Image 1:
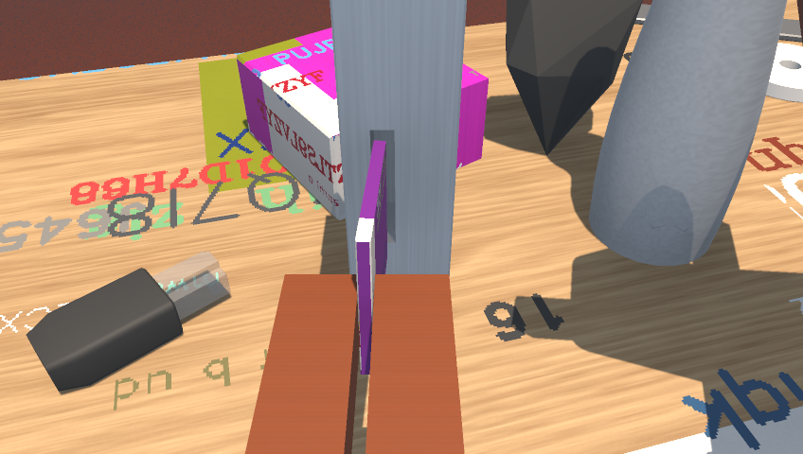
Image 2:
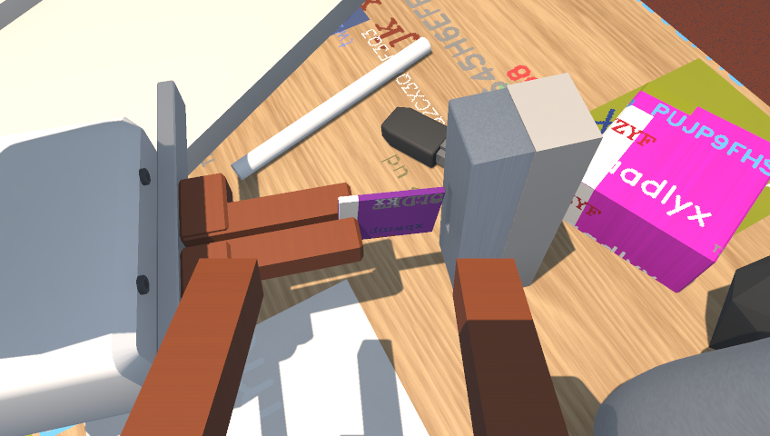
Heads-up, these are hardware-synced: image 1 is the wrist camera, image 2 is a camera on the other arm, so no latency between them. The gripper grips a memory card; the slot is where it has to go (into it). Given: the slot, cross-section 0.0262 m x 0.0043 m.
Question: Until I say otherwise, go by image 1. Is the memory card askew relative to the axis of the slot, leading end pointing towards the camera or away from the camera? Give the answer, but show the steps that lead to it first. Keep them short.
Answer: Leading end at (381, 200)
30 mm back along its center line: (366, 303)
If it were straight, that would be at (375, 327)
The difference has a component of 21.2 px towards the camera
At about 4.65 px/mm, that's 21.2 / 4.65 = 4.6 mm
Its rear end leans asin(4.6 / 30) = 9° that way, so its leading end points away from the camera
Final answer: away
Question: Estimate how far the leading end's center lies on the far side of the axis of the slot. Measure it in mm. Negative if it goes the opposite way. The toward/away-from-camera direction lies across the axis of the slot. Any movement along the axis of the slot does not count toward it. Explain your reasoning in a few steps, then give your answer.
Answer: Image 1: leading end at (381, 200), slot at (383, 190)
Image 2: leading end at (437, 210), slot at (448, 209)
Let g be the gap along the axis, d the offset away from image 1's camera, and s the offset to the right in image 1
s ≈ -0.4 mm
In image 1 it looks 2.0 mm out along the axis: 0.61 g + 0.8 d = 2.0
In image 2 it looks 3.3 mm out along the axis: 0.98 g + 0.16 d - 0.08 s = 3.3
Solving: g = 3.3 mm, d = 0.0 mm
Final answer: 0.0
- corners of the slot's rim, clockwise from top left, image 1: (369, 129), (394, 129), (395, 242), (374, 242)
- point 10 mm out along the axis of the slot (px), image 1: (382, 225)
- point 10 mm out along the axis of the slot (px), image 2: (418, 216)
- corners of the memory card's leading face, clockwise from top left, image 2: (444, 186), (445, 192), (432, 231), (431, 226)
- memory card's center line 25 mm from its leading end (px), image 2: (360, 218)
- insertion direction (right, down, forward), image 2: [0.97, -0.22, 0.05]
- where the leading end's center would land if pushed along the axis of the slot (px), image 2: (448, 208)
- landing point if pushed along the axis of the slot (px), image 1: (381, 189)
